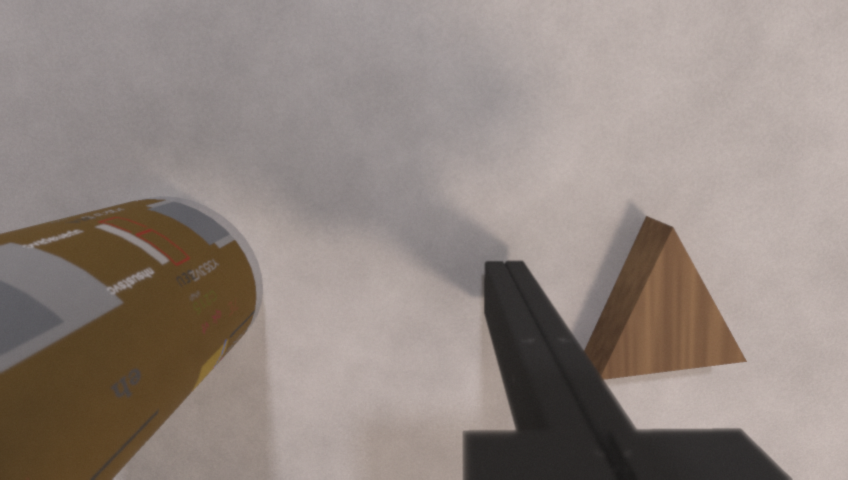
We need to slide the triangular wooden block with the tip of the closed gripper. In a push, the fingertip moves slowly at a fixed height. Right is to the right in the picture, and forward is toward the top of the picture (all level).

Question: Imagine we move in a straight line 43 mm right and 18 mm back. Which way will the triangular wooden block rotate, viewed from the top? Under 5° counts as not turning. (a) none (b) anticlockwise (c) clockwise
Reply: b

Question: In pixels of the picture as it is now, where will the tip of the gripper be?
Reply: [641, 343]
